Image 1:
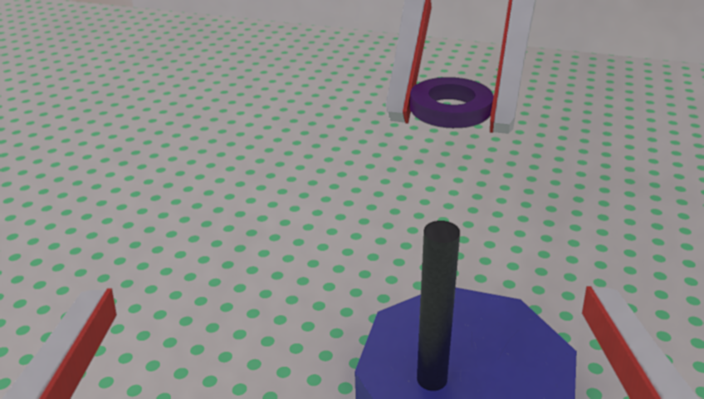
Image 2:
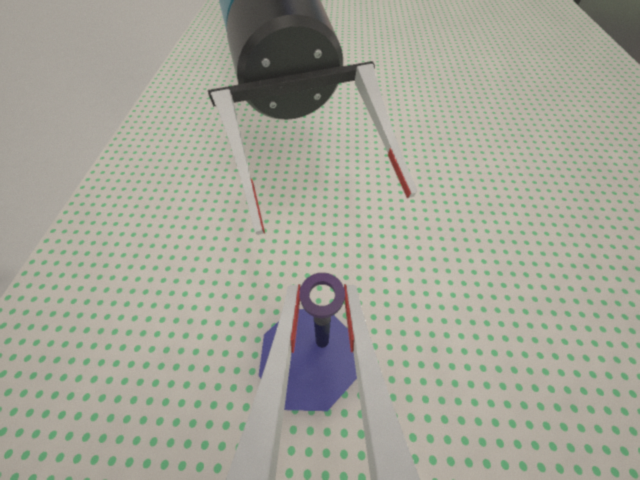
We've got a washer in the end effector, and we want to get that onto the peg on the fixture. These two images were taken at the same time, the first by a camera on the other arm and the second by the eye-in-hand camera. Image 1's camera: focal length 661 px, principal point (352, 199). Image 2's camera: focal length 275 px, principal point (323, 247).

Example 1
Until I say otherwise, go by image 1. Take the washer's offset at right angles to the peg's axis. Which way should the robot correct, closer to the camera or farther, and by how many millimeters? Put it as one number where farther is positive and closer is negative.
-2 mm
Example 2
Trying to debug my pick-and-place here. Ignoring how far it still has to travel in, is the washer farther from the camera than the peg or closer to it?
Farther
